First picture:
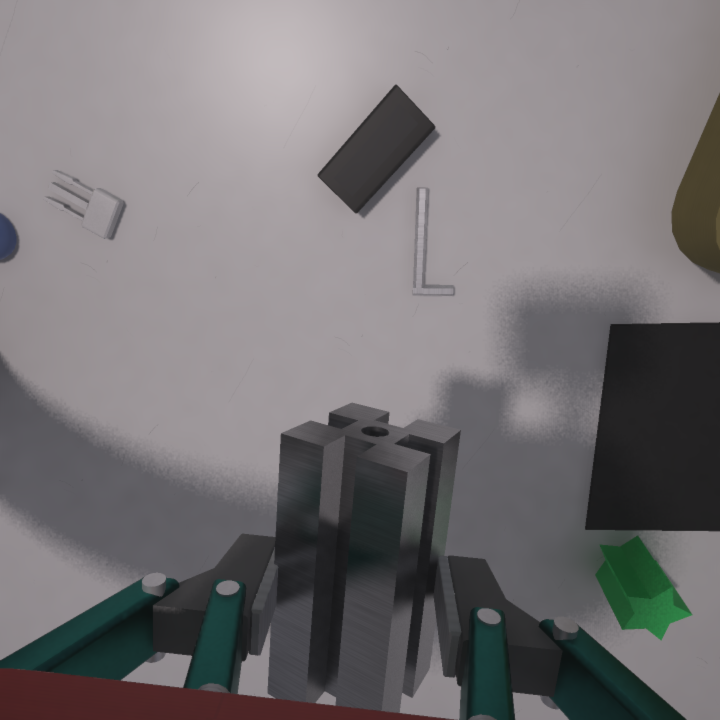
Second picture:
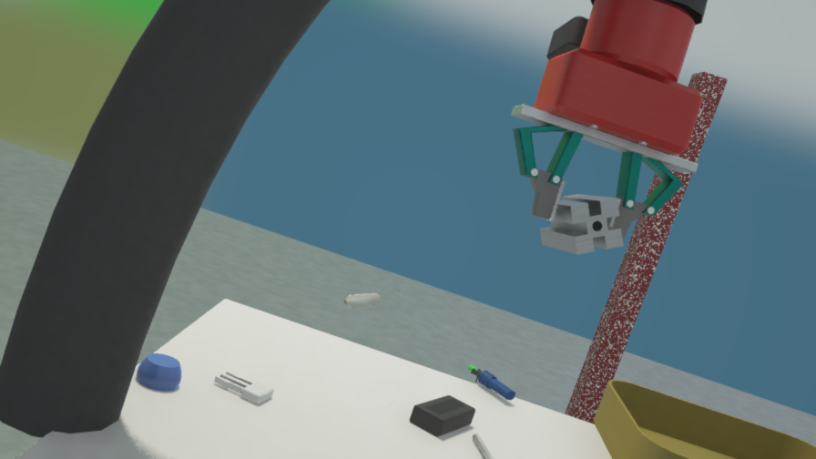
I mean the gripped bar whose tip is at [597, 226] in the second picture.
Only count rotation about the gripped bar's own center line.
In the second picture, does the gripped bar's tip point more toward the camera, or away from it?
Toward

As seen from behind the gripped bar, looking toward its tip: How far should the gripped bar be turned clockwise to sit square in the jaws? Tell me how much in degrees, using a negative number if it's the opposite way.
-27

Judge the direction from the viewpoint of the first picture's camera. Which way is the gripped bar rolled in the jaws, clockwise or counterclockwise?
Clockwise

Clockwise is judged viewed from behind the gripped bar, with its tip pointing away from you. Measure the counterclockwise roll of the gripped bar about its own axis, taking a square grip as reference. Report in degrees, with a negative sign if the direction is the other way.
-27
